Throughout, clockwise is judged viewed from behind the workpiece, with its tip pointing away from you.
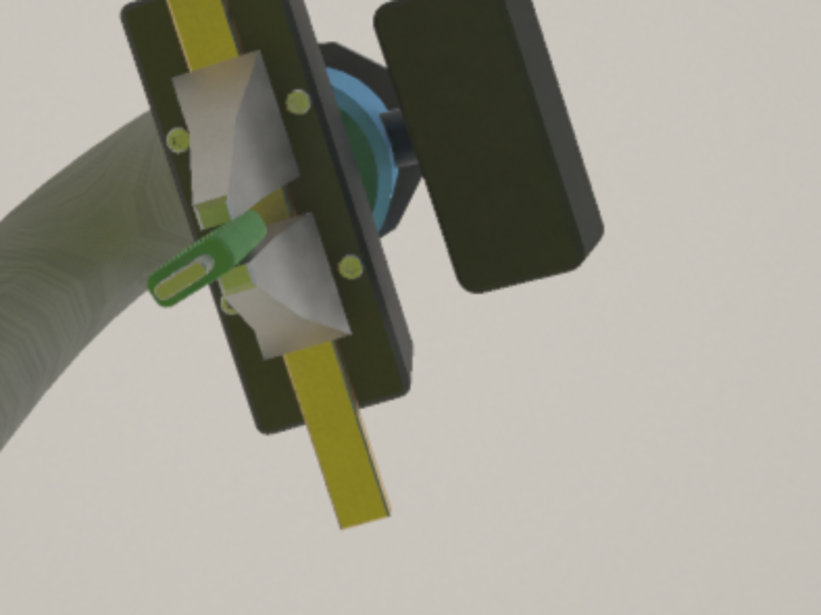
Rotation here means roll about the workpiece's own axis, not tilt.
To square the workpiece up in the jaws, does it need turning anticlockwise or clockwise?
anticlockwise
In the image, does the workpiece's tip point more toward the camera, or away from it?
toward
